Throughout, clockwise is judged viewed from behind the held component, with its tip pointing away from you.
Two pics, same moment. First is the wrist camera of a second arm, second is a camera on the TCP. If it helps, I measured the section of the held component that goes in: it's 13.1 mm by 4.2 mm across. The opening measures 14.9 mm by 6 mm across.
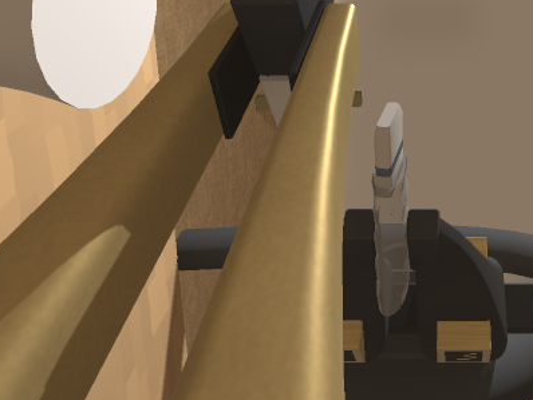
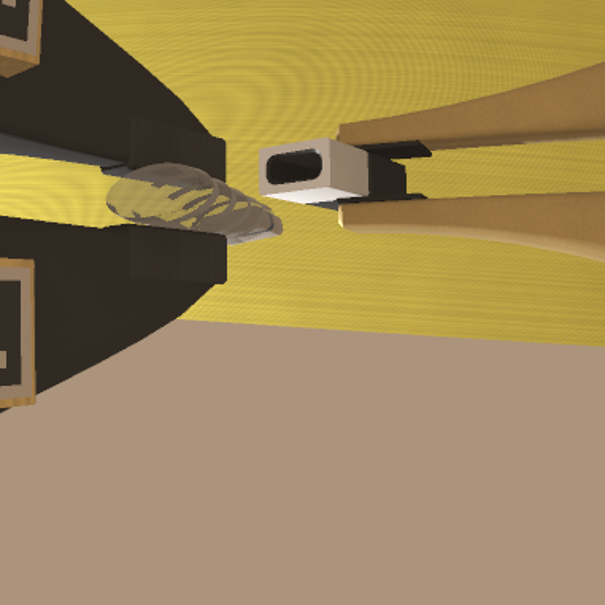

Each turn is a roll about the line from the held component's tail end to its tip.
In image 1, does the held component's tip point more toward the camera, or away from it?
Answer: Toward
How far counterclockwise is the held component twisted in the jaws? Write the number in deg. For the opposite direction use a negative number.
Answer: 10
